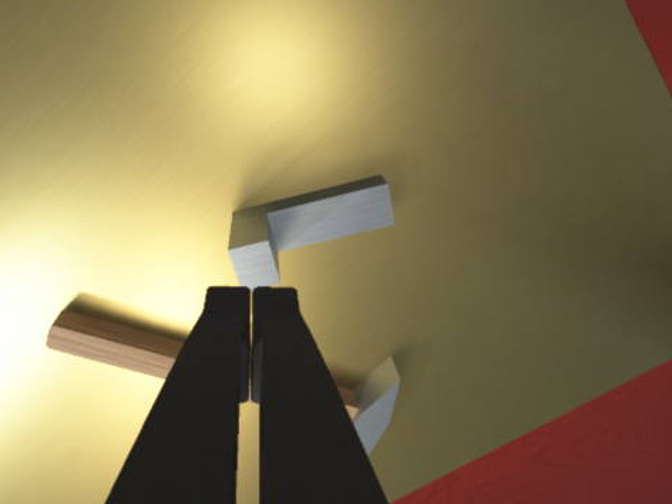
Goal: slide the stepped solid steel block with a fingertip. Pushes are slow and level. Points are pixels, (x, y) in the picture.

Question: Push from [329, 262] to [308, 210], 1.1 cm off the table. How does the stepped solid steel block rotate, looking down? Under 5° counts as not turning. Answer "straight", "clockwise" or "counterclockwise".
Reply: counterclockwise
